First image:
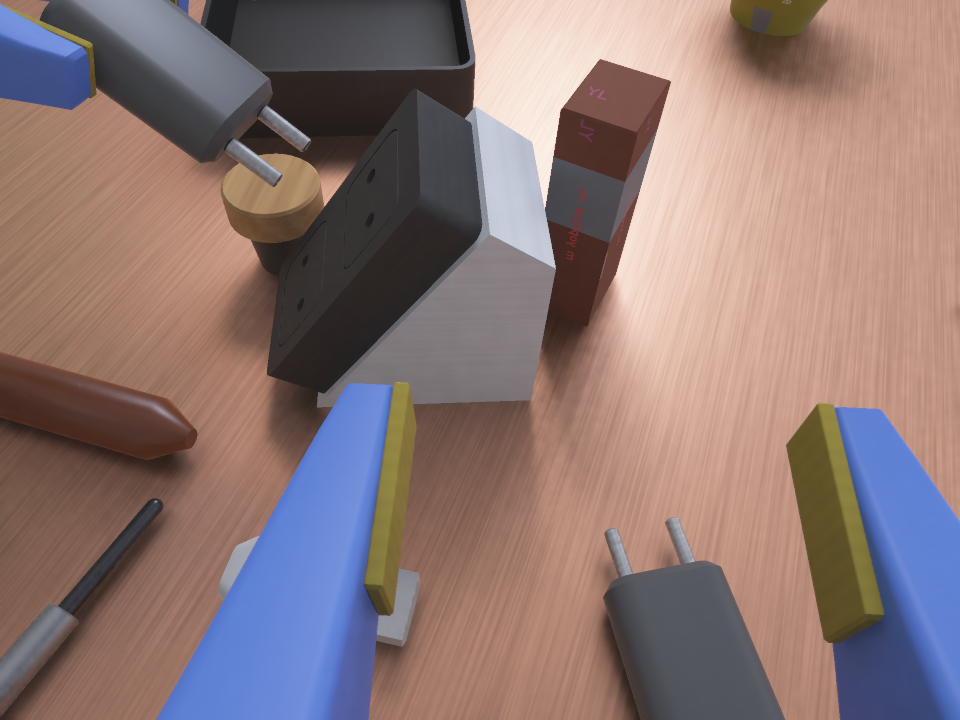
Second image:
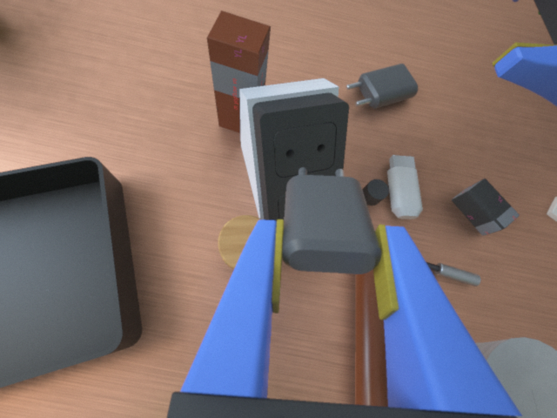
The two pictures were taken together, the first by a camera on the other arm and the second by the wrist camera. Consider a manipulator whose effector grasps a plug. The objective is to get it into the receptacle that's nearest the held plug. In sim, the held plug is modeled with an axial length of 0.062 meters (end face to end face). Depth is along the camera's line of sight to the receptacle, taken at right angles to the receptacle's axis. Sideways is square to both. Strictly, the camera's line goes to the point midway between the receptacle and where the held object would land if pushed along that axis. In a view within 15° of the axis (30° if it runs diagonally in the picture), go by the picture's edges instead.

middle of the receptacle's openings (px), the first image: (370, 198)
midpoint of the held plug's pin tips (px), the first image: (293, 163)
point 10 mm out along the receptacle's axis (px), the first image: (338, 182)
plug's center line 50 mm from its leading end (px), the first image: (124, 35)
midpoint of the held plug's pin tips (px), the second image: (321, 171)
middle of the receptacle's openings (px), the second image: (305, 150)
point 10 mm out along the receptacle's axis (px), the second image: (312, 158)
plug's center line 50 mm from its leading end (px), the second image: (328, 237)
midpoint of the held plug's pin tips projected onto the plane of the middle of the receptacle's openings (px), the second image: (305, 152)
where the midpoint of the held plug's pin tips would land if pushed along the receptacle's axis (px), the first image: (368, 200)
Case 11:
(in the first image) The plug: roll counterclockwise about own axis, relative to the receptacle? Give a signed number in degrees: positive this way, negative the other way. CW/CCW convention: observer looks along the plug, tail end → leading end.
-4
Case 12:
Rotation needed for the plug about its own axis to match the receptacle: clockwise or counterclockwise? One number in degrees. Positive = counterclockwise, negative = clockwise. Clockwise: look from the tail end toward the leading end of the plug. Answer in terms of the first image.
4
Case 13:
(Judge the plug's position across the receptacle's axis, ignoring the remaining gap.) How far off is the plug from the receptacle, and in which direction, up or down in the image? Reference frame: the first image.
0.8 mm down
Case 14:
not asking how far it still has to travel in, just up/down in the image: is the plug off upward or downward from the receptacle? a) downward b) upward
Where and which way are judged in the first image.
a
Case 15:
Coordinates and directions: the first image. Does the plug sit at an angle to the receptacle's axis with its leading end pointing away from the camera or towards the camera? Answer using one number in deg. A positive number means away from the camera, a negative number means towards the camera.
-16
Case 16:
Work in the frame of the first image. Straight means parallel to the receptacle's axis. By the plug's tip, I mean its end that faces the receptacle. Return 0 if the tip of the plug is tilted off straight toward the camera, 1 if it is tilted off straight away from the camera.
0
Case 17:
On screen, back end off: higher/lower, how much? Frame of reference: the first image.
Higher, 11°
